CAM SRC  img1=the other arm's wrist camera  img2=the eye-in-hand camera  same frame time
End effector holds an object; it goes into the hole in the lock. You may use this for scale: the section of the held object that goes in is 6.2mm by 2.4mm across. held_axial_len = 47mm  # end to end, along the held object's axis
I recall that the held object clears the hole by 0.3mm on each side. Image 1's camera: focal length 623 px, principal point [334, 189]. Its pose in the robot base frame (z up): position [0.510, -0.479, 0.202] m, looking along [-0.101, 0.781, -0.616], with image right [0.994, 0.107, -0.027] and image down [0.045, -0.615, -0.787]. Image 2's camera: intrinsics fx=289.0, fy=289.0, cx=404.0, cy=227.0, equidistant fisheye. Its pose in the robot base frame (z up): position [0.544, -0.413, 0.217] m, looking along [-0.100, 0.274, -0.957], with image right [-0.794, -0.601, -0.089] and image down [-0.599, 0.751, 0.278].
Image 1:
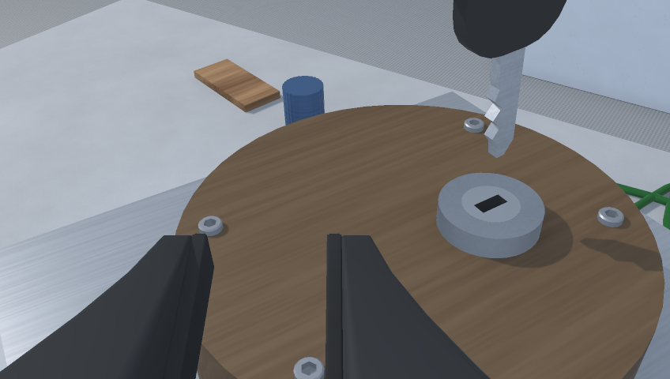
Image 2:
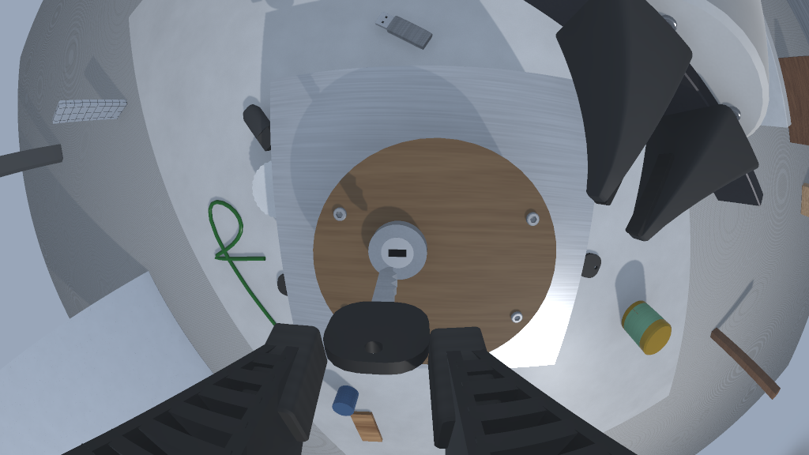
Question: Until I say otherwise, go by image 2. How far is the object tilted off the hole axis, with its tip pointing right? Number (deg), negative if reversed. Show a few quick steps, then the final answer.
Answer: Tip at [390, 270]
30 mm back along its center line: [380, 320]
If it were straight, that would be at [373, 320]
The difference has a component of 6.3 px right
At about 4.07 px/mm, that's 6.3 / 4.07 = 1.5 mm
Its tail end leans asin(1.5 / 30) = 3° that way, so its tip points left
Answer: -3
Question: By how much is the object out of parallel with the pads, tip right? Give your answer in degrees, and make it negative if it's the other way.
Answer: 2
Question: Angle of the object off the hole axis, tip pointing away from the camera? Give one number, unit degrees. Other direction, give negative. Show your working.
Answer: Tip at [390, 270]
30 mm back along its center line: [380, 320]
If it were straight, that would be at [373, 320]
The difference has a component of 1.6 px towards the camera
At about 3.23 px/mm, that's 1.6 / 3.23 = 0.5 mm
Its tail end leans asin(0.5 / 30) = 1° that way, so its tip points away from the camera
Answer: 1
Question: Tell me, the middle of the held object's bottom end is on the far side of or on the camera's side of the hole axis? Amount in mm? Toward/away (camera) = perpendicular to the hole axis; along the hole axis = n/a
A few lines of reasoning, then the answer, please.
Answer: Image 2: tip at [390, 270], hole at [397, 253]
Image 1: tip at [495, 153], hole at [490, 203]
Let g be the gap along the axis, d the offset away from image 2's camera, and s the offset to the right in image 2
s ≈ -0.6 mm
In image 2 it looks 6.3 mm out along the axis: 0.38 g + 0.93 d + 0.01 s = 6.3
In image 1 it looks 10.2 mm out along the axis: 0.78 g + 0.53 d - 0.32 s = 10.2
Solving: g = 11.4 mm, d = 2.1 mm
Answer: 2.1 mm to the far side
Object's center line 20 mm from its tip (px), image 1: [505, 65]
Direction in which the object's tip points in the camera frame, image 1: [0.07, 0.77, 0.64]
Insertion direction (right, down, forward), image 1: [0.03, 0.79, 0.62]
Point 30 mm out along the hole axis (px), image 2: [385, 292]
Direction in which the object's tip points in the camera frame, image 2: [0.04, -0.28, 0.96]
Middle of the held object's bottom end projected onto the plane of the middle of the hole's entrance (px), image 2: [394, 257]
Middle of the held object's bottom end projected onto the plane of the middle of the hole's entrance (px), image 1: [488, 197]
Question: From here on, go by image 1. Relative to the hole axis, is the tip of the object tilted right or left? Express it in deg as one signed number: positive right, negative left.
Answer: 2
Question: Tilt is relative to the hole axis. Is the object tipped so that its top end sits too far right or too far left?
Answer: left
